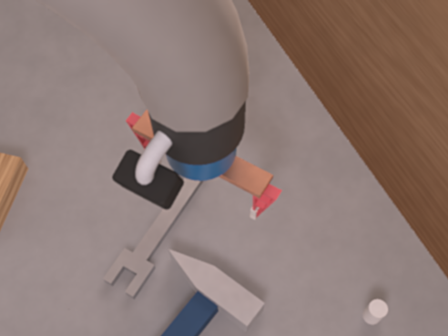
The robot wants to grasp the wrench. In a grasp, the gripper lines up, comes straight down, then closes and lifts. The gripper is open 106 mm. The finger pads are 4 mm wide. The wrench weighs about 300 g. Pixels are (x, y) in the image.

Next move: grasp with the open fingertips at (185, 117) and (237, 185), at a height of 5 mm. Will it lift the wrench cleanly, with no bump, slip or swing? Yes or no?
No
